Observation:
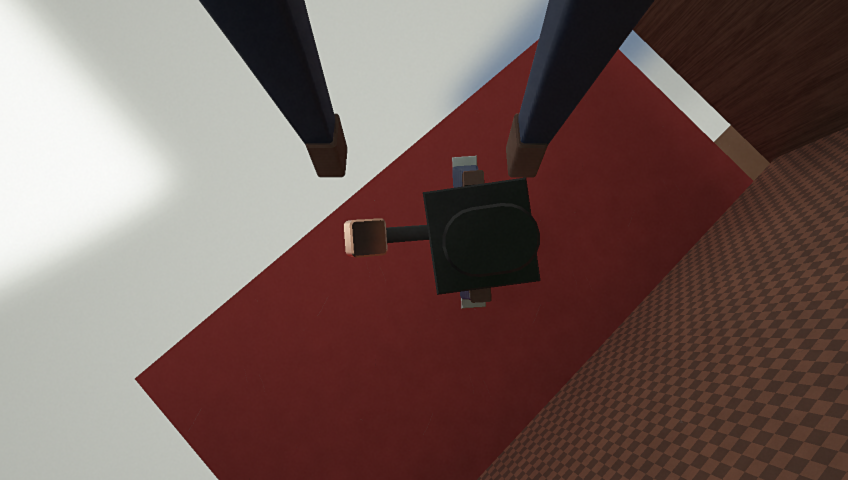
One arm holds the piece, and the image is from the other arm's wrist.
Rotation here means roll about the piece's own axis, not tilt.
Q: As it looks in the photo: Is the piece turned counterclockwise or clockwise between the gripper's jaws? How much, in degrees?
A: Counterclockwise, 4 degrees
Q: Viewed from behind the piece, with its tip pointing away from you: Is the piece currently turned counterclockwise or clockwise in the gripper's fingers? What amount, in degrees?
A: Clockwise, 4 degrees
